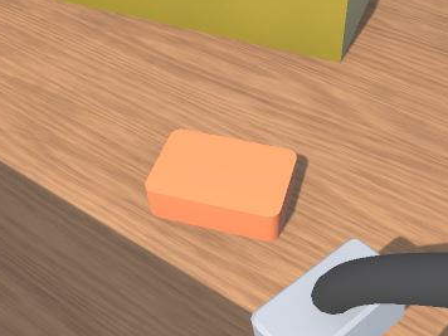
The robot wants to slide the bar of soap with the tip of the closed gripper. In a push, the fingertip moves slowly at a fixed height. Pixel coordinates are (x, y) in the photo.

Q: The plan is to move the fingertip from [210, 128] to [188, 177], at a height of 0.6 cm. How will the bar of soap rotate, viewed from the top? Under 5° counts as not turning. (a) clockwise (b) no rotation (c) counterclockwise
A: c

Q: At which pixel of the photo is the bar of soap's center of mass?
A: [223, 182]

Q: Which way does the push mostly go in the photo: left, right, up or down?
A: down
